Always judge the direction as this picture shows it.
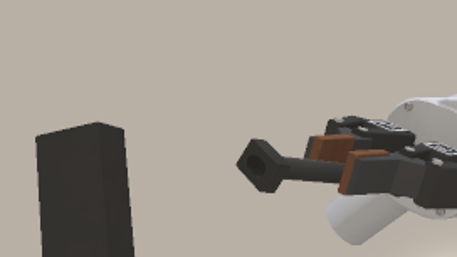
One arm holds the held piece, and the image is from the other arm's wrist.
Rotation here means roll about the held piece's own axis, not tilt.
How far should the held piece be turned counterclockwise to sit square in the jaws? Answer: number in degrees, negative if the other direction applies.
16
